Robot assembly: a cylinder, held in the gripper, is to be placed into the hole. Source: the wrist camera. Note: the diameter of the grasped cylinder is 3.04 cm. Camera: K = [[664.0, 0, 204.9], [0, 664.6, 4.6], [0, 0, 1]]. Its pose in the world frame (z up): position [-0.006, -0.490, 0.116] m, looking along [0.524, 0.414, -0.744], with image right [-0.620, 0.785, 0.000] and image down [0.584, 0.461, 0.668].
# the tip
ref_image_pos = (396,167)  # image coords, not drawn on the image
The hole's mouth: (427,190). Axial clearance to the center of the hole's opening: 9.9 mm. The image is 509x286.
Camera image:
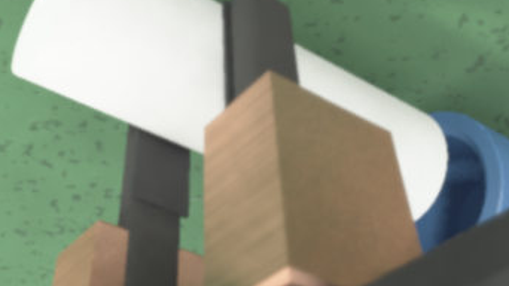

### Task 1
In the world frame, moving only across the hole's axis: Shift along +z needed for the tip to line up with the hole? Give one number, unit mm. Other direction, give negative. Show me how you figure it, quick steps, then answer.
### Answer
Move toward the bottom of the picture ≈ 2.0 mm, along [0.73, 0.04, 0.68]
Move to the far side ≈ -2.1 mm, along [0.68, 0.03, -0.74]
z: 2.0 × 0.68 + -2.1 × -0.74 = 2.9 mm
So: +2.9
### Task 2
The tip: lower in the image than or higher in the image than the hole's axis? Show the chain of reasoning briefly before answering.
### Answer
Tip at (396,167), hole at (427,190)
Gap along the axis ≈ 9.9 mm
Pushed straight in, it lands at (424,180)
Its miss has a component of 8.0 px toward the top of the picture
Scale that way ≈ 3.98 px/mm
Offset = 8.0 / 3.98 = 2.0 mm
So: Higher
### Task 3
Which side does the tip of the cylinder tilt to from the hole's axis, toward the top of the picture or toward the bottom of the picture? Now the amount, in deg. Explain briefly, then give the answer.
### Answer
Tip at (396,167)
50 mm back along its center line: (236,91)
If it were straight, that would be at (236,91)
The difference has a component of 0.0 px toward the bottom of the picture
At about 4.58 px/mm, that's 0.0 / 4.58 = 0.0 mm
Its back end leans asin(0.0 / 50) = 0° that way
So: 0 degrees
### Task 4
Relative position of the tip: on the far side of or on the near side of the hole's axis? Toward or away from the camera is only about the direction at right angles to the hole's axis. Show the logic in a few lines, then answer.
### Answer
Tip at (396,167), hole at (427,190)
Gap along the axis ≈ 9.9 mm
Pushed straight in, it lands at (424,180)
Its miss has a component of 6.5 px to the far side
Scale that way ≈ 3.05 px/mm
Offset = 6.5 / 3.05 = 2.1 mm
So: Far side
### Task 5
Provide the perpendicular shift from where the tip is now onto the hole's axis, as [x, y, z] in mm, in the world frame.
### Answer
[0.0, 0.0, 2.9]
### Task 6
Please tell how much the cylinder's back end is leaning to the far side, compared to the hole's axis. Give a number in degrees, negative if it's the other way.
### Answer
0
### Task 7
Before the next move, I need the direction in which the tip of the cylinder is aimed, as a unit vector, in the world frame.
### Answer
[-0.05, 1.00, 0.00]
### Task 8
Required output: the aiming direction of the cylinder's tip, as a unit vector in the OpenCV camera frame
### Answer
[0.82, 0.43, 0.39]
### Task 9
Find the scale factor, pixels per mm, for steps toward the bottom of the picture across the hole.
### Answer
4.0
